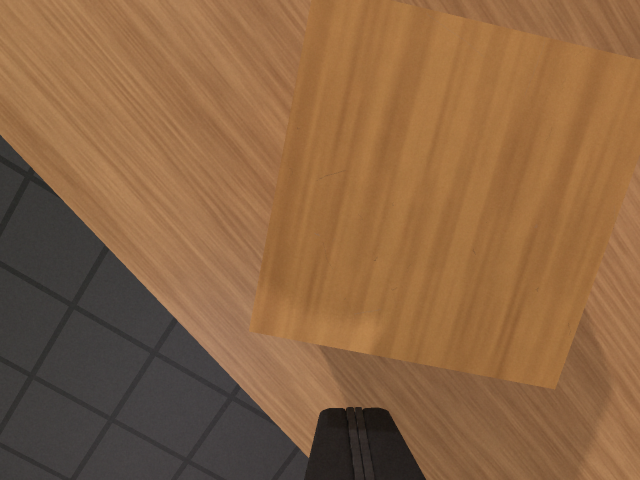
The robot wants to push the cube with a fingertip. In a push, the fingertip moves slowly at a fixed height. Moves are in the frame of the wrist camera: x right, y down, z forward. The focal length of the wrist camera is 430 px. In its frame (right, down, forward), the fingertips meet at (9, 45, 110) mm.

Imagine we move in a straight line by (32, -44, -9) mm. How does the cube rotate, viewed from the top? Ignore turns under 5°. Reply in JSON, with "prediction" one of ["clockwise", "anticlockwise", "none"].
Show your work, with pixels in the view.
The push goes from (353, 414) to (492, 243).
In the view, it goes mostly up.
The center of mass is at (410, 189).
The push's line passes right of the center of mass.
Pushing up, right of the center of mass, turns it counterclockwise.
Answer: {"prediction": "anticlockwise"}

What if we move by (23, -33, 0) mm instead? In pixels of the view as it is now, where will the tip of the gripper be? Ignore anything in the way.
(444, 285)

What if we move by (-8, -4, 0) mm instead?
(320, 397)

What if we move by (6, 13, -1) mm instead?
(378, 466)
